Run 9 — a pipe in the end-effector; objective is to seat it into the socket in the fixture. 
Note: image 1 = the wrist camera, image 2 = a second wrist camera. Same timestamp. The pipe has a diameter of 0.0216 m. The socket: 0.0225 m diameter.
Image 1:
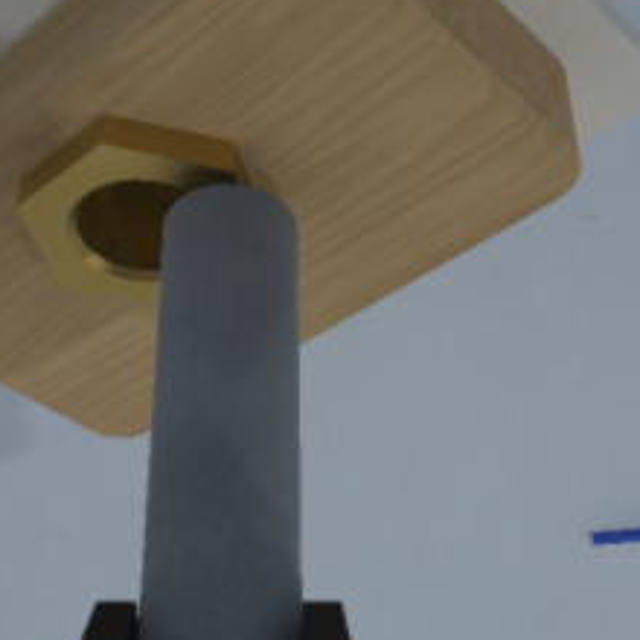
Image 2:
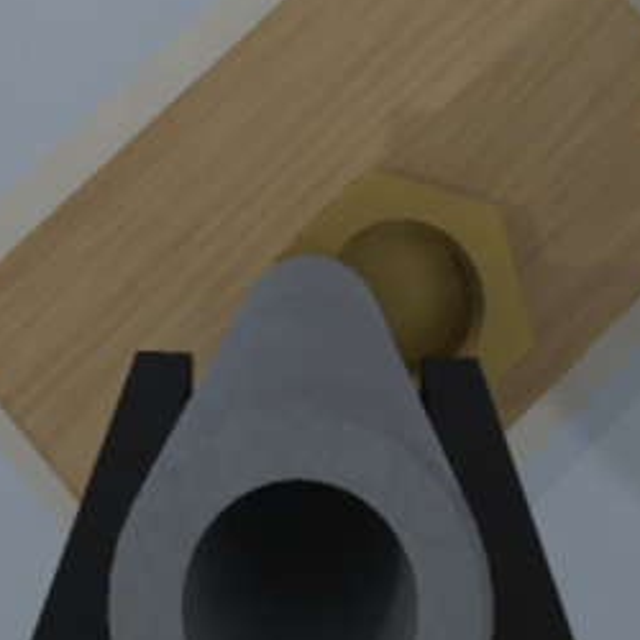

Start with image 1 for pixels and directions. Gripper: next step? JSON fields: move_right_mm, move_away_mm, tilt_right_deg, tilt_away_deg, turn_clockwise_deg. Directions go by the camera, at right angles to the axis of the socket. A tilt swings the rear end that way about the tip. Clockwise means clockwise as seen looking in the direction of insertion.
{"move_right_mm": -14.0, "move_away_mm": 5.0, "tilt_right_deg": 0, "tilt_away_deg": 0, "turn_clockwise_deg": 0}
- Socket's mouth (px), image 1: (144,232)
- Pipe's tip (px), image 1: (230,230)
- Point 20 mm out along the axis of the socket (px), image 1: (136,329)
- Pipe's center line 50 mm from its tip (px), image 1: (223,499)
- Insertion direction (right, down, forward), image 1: [0.00, -0.81, 0.58]
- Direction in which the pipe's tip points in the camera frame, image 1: [-0.01, -0.81, 0.58]
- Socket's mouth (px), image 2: (403,302)
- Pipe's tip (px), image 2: (309,328)
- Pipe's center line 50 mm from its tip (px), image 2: (307,384)
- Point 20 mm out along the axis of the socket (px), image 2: (413,318)
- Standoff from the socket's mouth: 2.7 mm
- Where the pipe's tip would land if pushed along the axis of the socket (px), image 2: (309,325)
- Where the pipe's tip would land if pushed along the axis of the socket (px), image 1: (231,217)
